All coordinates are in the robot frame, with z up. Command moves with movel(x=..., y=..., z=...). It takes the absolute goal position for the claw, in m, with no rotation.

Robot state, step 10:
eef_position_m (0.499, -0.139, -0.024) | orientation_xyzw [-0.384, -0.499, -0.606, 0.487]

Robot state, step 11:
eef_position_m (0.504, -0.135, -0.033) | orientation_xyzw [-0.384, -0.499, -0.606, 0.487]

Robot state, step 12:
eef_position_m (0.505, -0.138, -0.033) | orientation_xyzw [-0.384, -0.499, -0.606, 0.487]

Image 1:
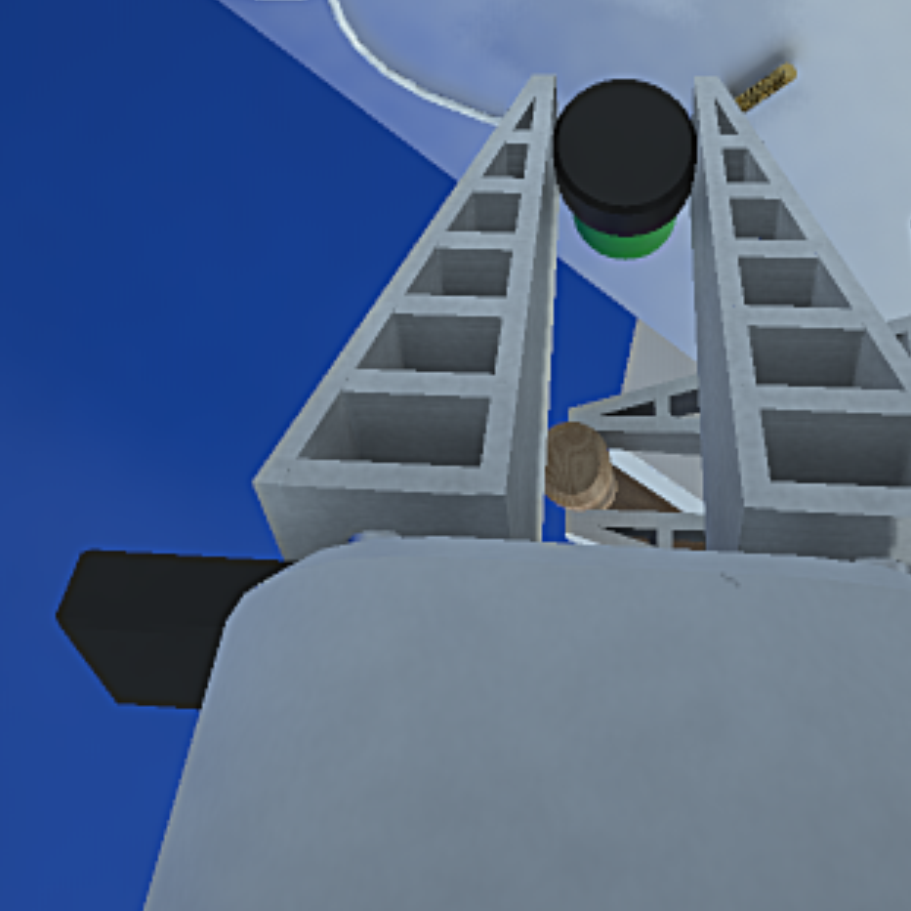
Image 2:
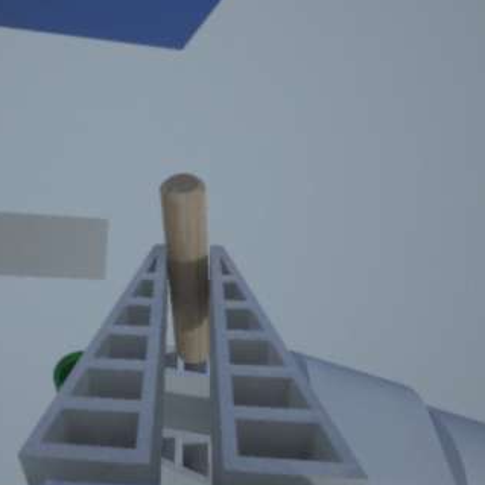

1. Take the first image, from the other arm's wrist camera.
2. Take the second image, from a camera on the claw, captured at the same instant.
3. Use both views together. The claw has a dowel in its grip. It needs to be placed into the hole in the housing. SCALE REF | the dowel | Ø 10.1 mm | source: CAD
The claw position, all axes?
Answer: (0.505, -0.138, -0.033)
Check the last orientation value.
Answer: [-0.384, -0.499, -0.606, 0.487]
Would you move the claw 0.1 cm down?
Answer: movel(x=0.505, y=-0.138, z=-0.034)
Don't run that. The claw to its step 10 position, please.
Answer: movel(x=0.499, y=-0.139, z=-0.024)
